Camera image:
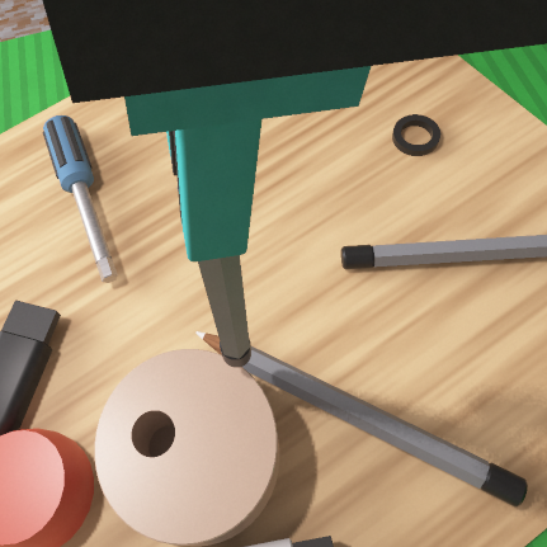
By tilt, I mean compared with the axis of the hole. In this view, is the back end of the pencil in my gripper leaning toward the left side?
No
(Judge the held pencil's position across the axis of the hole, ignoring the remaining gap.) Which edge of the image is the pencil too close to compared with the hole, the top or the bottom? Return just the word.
top
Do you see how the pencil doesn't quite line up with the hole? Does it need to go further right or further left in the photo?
It needs to go further left.
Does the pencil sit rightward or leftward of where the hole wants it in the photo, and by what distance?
Rightward, 31.8 mm
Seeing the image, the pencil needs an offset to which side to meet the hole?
The left
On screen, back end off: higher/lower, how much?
Lower, 3°
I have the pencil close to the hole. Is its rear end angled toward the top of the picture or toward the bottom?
Bottom
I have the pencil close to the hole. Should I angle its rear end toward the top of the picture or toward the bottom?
Top
